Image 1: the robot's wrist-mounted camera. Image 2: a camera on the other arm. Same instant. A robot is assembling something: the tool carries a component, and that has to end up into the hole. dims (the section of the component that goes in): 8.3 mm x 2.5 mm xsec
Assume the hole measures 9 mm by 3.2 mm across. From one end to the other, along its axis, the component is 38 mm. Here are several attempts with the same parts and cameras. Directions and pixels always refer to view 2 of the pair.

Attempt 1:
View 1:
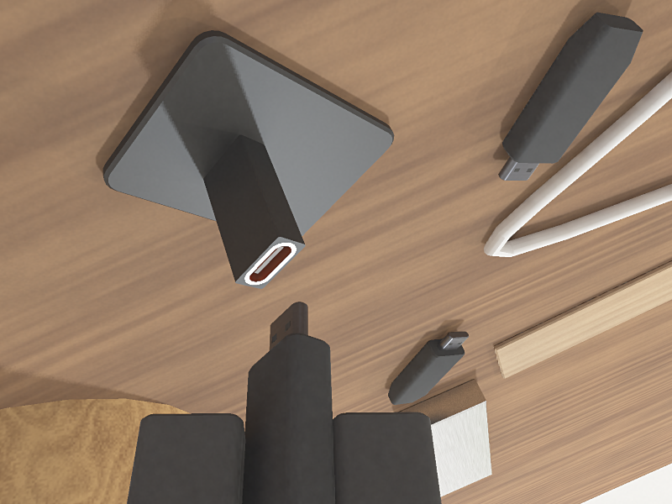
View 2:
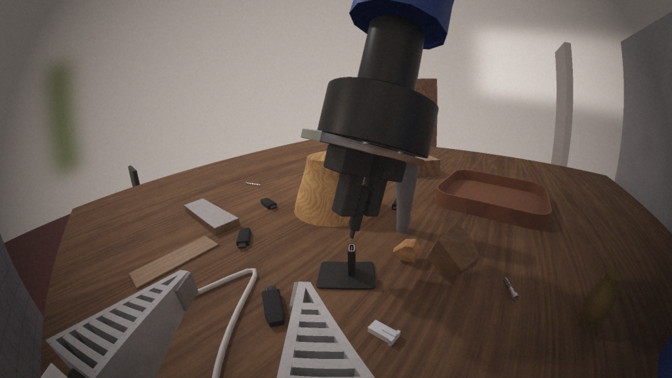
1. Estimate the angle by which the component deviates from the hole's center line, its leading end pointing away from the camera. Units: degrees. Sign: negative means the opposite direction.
-9

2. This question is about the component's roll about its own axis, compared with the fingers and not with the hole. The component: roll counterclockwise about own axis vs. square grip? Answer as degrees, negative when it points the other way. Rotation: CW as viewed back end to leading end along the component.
-31

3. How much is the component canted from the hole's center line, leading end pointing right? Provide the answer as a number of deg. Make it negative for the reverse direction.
-15

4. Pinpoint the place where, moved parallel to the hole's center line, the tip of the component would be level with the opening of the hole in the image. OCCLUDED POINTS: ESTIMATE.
[351, 247]

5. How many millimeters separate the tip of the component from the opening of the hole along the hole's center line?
10 mm

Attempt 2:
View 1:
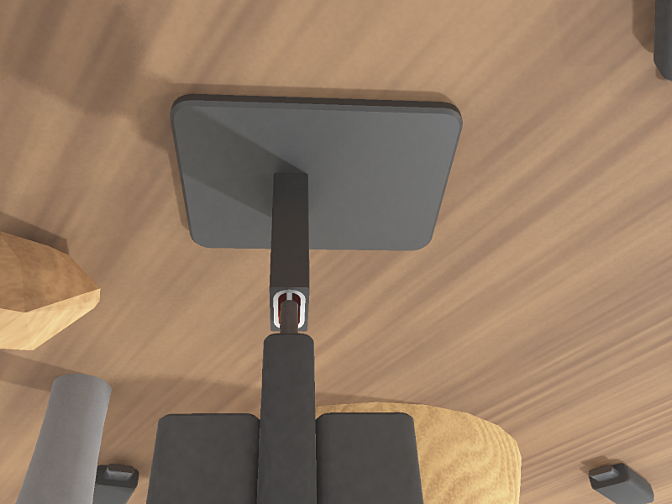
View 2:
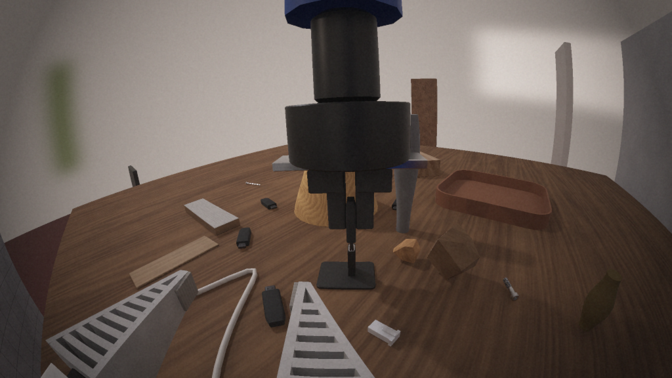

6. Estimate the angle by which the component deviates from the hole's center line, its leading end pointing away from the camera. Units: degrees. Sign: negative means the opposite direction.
0

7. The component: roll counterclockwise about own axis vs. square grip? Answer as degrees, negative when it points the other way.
0

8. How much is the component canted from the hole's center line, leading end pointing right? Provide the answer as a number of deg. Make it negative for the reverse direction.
0

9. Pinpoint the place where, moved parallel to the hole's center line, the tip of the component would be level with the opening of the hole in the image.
[351, 247]

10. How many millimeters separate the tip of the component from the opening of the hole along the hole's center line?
1 mm

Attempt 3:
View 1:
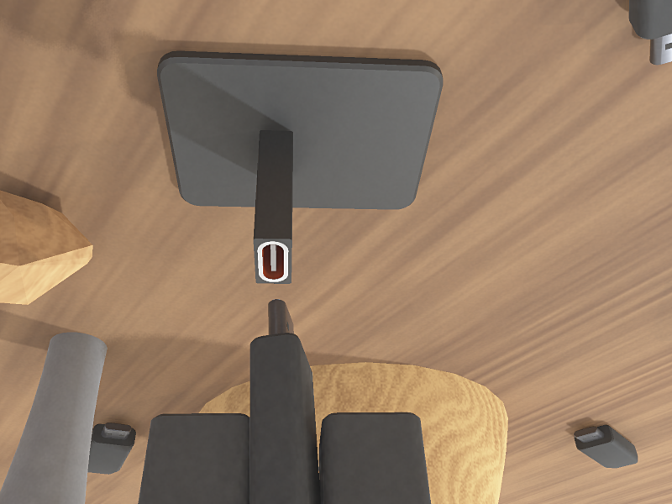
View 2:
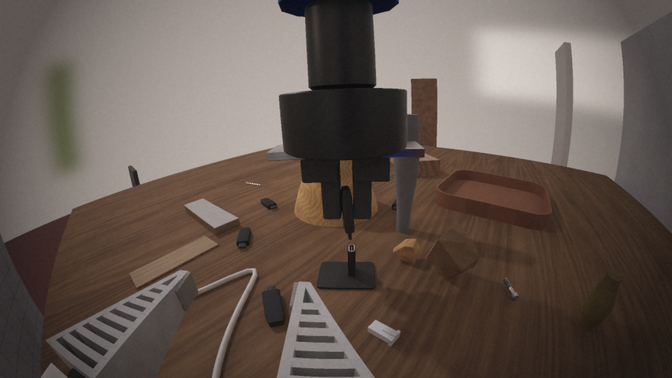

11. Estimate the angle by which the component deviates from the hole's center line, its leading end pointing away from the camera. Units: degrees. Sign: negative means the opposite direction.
0

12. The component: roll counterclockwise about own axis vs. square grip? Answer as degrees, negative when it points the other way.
12

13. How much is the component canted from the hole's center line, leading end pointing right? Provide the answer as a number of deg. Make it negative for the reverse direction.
3

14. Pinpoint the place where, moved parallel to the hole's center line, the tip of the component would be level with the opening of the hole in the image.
[349, 247]

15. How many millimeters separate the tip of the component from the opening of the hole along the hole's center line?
9 mm

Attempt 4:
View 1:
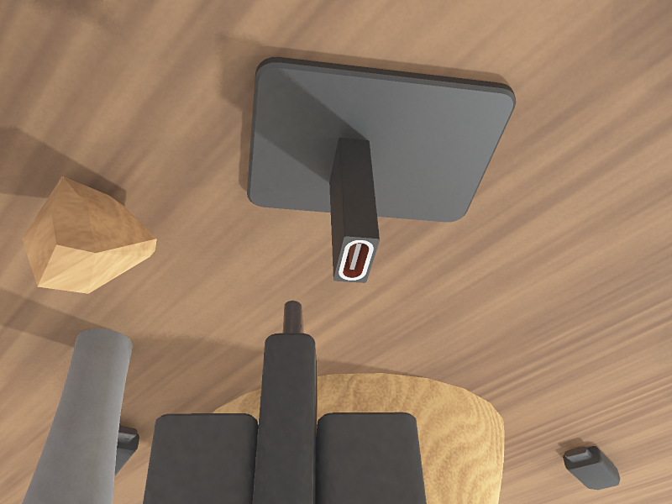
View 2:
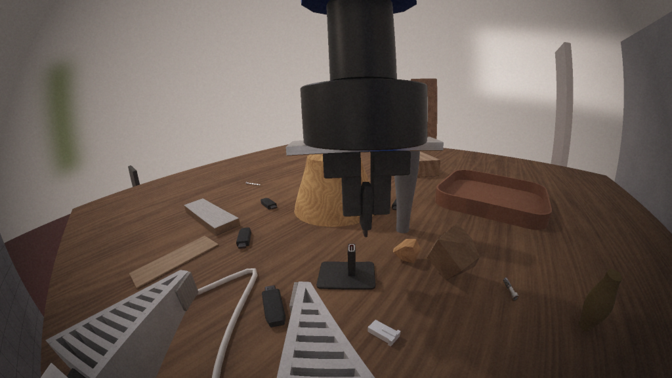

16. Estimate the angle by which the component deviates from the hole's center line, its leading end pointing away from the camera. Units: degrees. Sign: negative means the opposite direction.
0

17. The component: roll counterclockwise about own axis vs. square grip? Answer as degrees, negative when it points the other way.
4

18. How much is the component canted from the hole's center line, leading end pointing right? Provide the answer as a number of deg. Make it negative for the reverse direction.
-2

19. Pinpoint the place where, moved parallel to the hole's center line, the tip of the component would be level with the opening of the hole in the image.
[364, 248]

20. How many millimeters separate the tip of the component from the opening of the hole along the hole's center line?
12 mm

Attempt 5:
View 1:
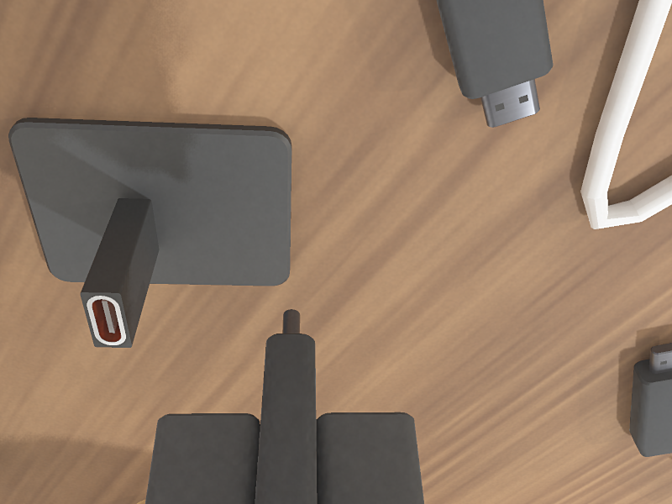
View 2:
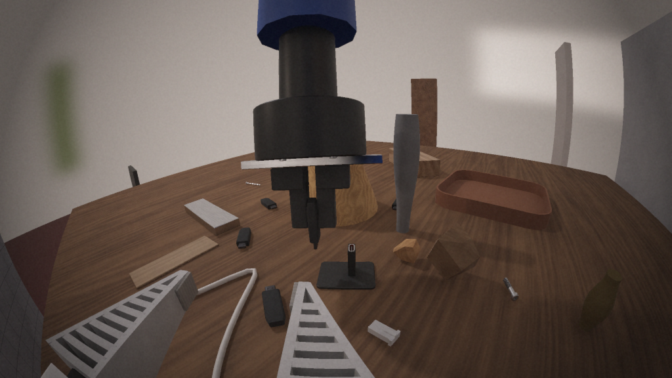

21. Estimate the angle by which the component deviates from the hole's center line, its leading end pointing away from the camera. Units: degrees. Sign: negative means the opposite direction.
0

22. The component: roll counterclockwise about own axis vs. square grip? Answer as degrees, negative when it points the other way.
0

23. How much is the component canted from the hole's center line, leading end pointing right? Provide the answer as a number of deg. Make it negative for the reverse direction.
0

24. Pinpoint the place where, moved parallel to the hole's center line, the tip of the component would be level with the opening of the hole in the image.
[316, 246]

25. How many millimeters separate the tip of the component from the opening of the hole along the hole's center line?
0 mm
